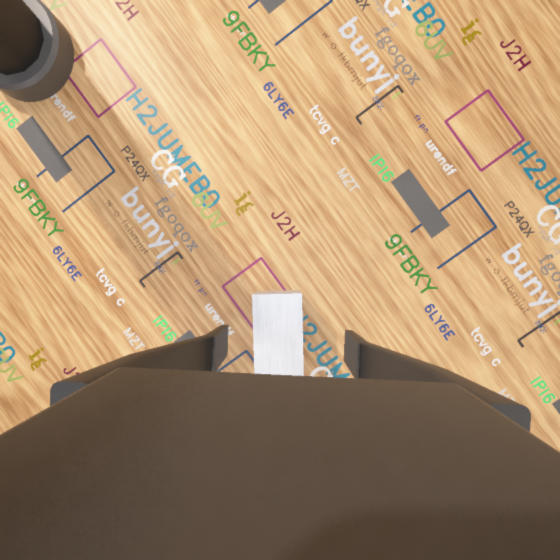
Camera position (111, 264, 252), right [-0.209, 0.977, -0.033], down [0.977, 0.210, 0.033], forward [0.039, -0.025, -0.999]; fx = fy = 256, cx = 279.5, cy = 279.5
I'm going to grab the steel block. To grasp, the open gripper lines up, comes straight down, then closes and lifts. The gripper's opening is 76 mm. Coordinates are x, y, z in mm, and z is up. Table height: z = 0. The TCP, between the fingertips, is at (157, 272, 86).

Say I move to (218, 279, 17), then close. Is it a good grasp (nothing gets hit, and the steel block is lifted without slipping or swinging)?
No.

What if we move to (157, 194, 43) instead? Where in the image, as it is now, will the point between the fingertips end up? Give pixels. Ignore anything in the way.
(194, 307)

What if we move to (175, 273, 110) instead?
(280, 386)
